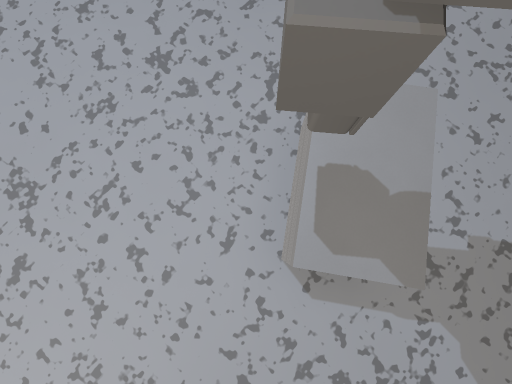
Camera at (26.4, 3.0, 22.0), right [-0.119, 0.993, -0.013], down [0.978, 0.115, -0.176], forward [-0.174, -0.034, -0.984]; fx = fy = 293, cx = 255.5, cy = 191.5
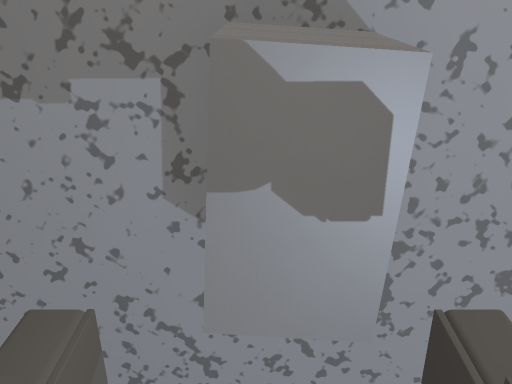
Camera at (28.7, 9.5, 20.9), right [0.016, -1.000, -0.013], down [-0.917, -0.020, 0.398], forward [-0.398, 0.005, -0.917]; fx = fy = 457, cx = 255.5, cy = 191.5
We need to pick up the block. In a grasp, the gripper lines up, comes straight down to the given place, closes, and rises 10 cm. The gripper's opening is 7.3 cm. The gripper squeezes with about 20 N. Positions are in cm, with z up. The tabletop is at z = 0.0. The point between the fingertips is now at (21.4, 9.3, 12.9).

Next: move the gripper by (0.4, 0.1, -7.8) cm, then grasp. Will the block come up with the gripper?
No

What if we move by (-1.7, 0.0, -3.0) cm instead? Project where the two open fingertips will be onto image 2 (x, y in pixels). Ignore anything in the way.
(140, 321) and (384, 321)

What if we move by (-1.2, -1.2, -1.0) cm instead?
(165, 356) and (452, 357)
